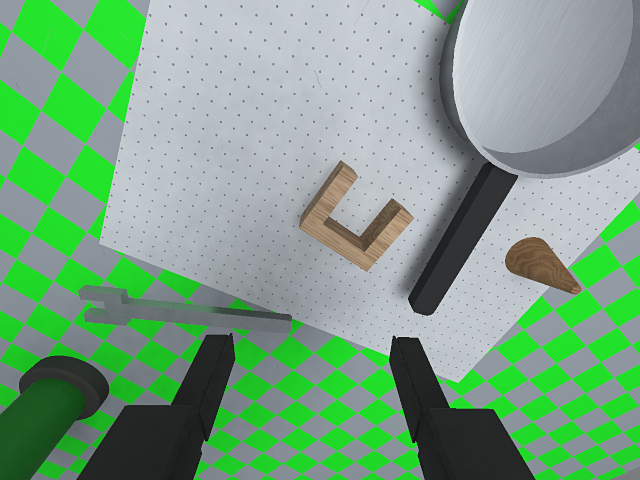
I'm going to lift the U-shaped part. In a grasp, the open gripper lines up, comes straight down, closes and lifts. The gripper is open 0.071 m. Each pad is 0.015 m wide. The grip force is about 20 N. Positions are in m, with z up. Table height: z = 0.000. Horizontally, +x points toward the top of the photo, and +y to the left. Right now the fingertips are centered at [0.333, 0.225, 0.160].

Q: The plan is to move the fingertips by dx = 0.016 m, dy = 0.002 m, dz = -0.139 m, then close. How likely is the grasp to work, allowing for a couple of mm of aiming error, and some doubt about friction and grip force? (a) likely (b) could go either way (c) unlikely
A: a
